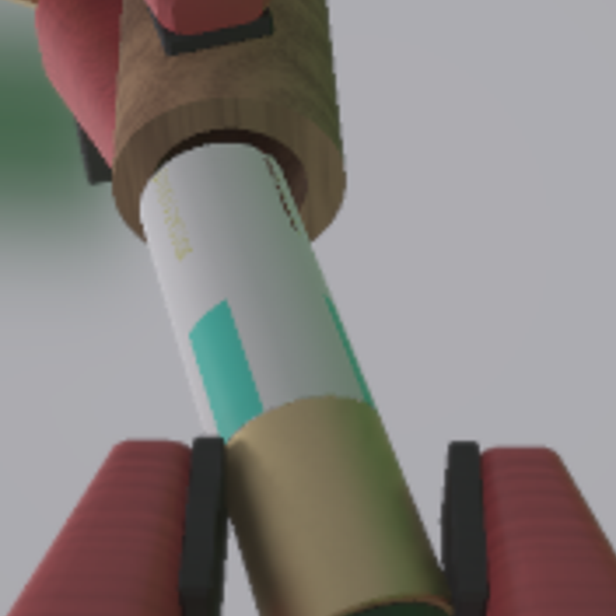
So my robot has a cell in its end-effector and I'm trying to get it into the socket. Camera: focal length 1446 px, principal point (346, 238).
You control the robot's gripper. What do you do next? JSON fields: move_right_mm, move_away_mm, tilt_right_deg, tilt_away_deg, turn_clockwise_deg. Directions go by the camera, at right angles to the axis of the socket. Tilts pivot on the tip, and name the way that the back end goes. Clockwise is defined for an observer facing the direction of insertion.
{"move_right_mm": 1.8, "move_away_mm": 4.3, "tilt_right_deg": -13, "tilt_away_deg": 0, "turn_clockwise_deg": 0}
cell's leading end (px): (212, 196)
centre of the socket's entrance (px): (229, 187)
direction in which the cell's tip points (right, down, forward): [-0.30, -0.69, 0.66]
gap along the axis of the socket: 5.8 mm
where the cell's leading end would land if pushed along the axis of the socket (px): (211, 156)
